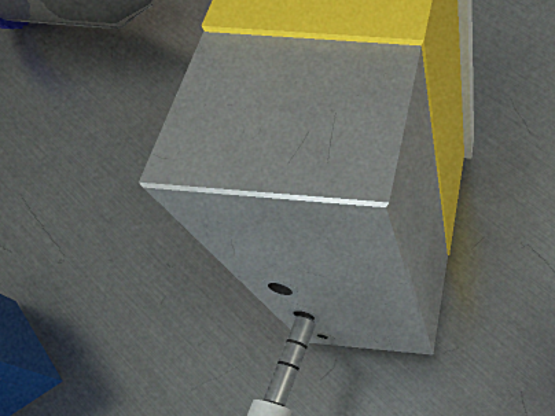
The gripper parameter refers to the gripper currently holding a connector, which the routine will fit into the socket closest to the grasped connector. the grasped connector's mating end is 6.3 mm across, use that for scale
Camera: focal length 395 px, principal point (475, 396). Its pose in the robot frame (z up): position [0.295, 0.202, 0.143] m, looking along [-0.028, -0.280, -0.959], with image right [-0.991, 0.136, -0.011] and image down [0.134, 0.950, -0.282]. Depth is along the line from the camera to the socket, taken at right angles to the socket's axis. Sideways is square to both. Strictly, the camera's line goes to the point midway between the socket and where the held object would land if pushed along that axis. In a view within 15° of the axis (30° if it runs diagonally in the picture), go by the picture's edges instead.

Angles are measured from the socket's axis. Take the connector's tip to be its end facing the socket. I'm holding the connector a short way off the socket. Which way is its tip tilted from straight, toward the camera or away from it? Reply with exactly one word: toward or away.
toward
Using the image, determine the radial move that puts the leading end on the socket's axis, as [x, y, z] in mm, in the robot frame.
[1.1, -0.3, 0.1]
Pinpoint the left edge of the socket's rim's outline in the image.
(293, 312)
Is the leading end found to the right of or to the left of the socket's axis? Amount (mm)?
right, 1 mm
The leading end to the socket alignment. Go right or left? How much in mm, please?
left, 1 mm
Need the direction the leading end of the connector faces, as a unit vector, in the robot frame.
[-0.36, -0.93, 0.00]
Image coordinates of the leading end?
(306, 318)
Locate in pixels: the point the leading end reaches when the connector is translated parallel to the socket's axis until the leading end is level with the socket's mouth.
(307, 316)
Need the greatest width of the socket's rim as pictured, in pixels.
22 px
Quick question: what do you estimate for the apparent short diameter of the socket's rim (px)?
8 px
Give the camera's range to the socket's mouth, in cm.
14.3 cm
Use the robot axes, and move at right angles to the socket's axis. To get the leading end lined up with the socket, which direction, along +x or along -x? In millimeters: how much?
+x, 1 mm
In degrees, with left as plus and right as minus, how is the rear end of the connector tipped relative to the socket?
+6°
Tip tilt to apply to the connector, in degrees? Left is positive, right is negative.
+6°
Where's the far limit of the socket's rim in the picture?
(303, 319)
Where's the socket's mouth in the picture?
(303, 315)
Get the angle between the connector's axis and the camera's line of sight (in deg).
71 deg
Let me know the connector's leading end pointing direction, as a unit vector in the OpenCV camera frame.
[0.23, -0.94, 0.27]
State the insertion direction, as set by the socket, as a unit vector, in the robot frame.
[-0.24, -0.97, 0.00]
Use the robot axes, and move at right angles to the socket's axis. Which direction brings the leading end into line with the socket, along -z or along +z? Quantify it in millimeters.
0 mm
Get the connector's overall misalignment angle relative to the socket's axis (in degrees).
7 deg
